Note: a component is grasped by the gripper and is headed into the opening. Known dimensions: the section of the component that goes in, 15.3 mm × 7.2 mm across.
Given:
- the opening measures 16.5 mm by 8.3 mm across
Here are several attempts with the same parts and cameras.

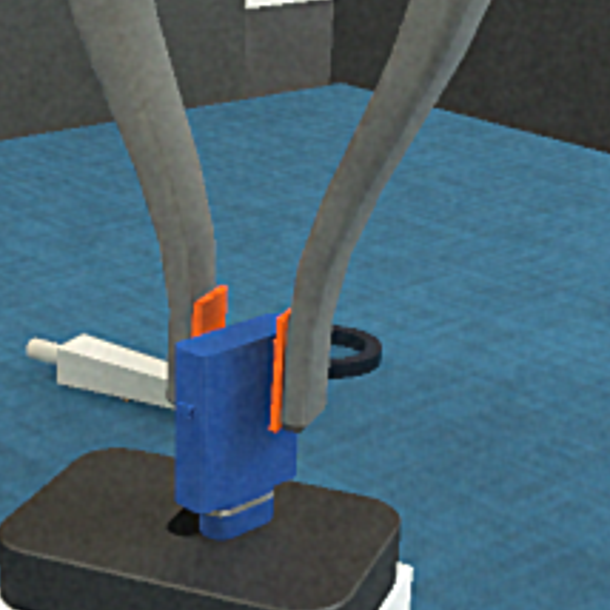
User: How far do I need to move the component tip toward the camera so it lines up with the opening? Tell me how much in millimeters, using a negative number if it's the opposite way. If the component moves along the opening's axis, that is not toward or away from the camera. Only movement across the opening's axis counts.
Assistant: -3

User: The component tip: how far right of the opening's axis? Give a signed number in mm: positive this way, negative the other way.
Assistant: 7

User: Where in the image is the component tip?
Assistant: (236, 523)

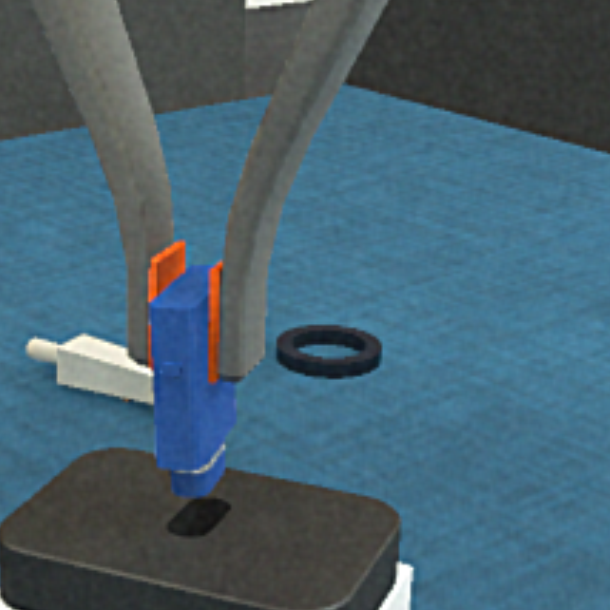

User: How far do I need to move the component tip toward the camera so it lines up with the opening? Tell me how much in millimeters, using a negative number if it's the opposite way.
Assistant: 0

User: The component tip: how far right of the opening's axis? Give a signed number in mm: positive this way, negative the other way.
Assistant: 0

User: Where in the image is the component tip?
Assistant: (198, 480)
